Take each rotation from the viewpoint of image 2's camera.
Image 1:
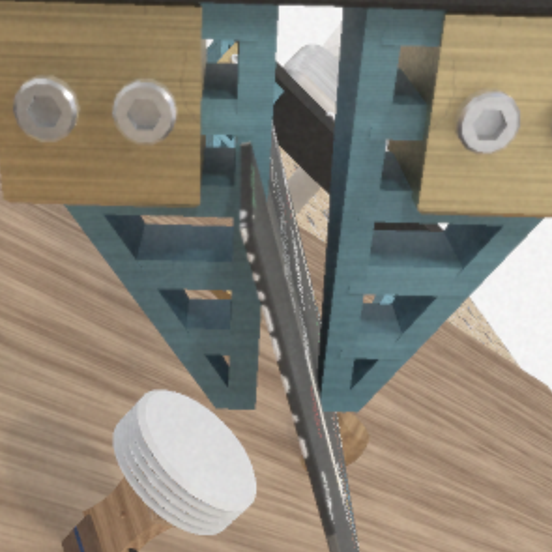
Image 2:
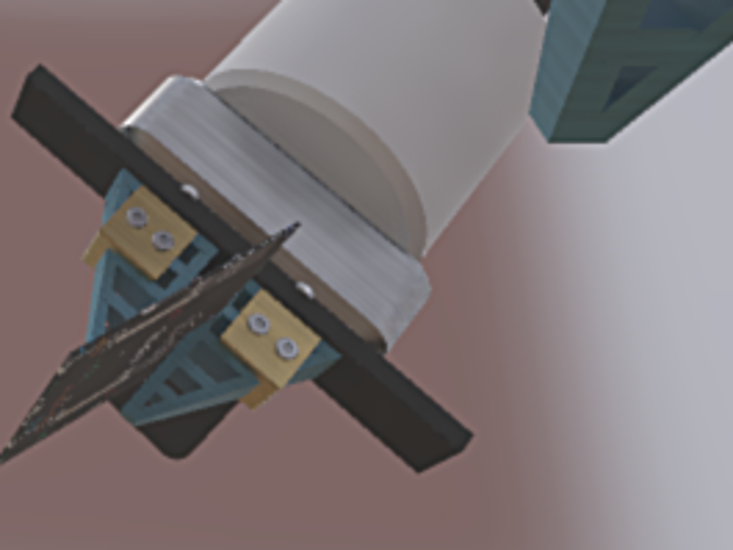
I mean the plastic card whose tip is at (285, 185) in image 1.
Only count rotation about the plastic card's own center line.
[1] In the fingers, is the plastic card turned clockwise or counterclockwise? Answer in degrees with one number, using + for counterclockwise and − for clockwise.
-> -17
